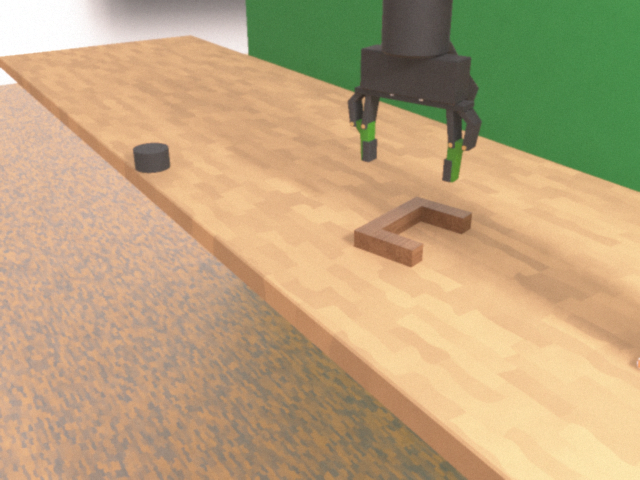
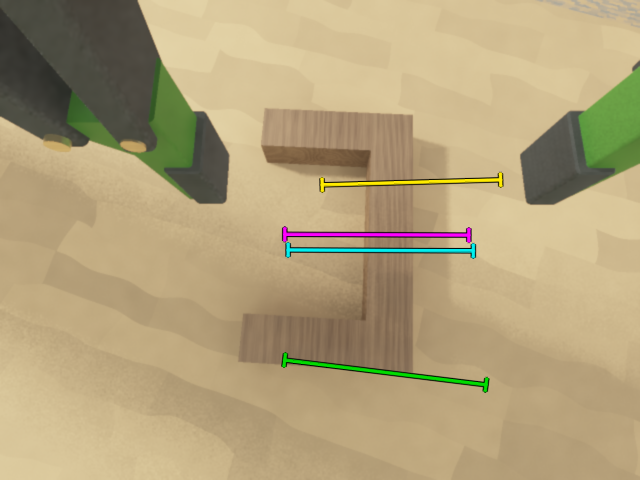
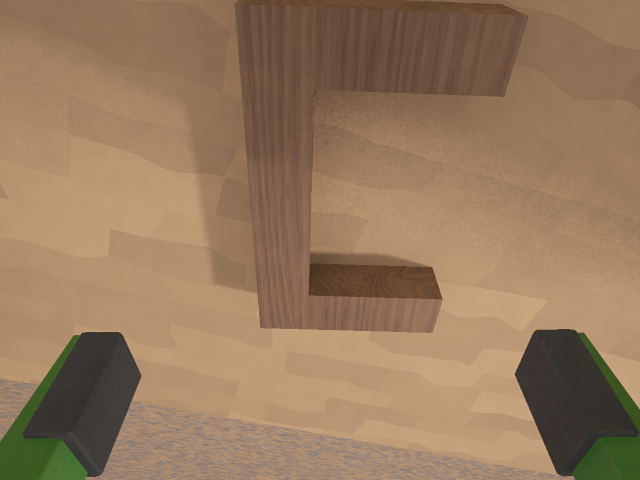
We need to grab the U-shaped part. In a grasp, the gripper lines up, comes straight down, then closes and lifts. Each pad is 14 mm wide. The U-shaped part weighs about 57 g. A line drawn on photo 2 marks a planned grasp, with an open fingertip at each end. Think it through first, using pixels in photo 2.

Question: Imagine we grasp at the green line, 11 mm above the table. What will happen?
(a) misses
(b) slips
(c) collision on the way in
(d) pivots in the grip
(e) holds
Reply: Open fingertips: (284, 360) and (485, 384)
Way in: a finger hits the U-shaped part at (283, 344).
Answer: c
